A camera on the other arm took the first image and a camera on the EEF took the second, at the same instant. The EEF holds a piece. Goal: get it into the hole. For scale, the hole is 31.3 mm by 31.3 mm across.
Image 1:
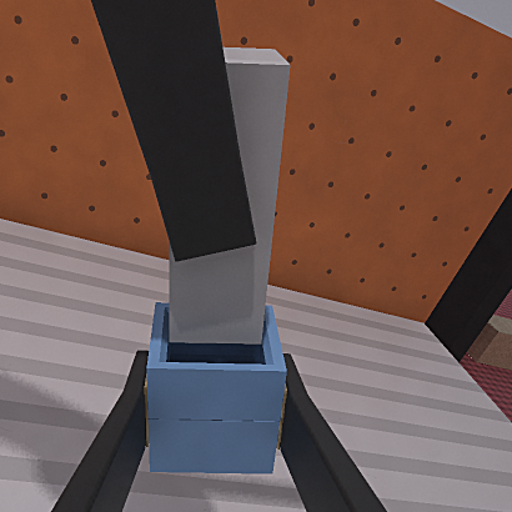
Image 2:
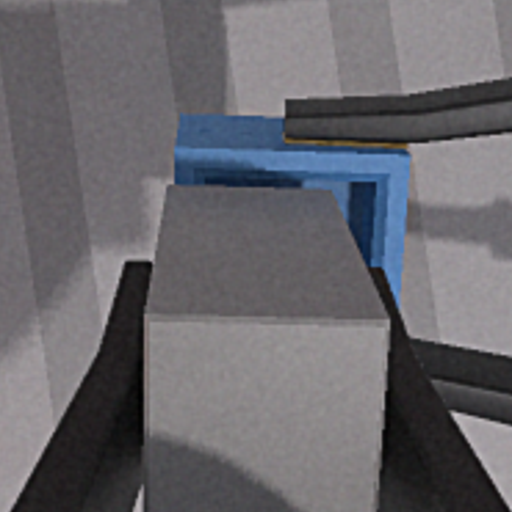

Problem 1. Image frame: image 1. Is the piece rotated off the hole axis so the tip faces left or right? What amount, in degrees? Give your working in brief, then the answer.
Tip at (214, 322)
50 mm back along its center line: (221, 173)
If it were straight, that would be at (221, 173)
The difference has a component of 0.0 px left
At about 3.41 px/mm, that's 0.0 / 3.41 = 0.0 mm
Its rear end leans asin(0.0 / 50) = 0° that way
So: 0°
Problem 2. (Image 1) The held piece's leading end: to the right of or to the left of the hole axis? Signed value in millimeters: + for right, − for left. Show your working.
Tip at (214, 322), hole at (215, 333)
Gap along the axis ≈ 0.1 mm
Pushed straight in, it lands at (214, 322)
Its miss has a component of 1.7 px left
Scale that way ≈ 2.96 px/mm
Offset = 1.7 / 2.96 = 0.6 mm
So: -0.6
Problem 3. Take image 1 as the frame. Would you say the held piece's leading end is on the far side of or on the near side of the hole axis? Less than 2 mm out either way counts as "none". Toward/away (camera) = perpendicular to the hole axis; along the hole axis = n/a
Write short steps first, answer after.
Image 1: tip at (214, 322), hole at (215, 333)
Image 2: tip at (246, 265), hole at (287, 265)
Let g be the gap along the axis, d the offset away from image 1's camera, and s the offset to the right in image 1
s ≈ -0.6 mm
In image 1 it looks 4.0 mm out along the axis: 0.86 g + 0.51 d = 4.0
In image 2 it looks -7.4 mm across the axis (right is positive): -0.95 d + 0.3 s = -7.4
Solving: g = 0.1 mm, d = 7.6 mm
So: Far side
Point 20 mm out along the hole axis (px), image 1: (218, 278)
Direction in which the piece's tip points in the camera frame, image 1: [-0.04, 0.82, 0.57]
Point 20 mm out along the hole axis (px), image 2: (294, 295)
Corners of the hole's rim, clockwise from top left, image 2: (205, 178), (378, 184), (367, 347), (200, 343)
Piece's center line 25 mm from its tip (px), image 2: (250, 303)
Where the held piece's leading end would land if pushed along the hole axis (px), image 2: (246, 265)
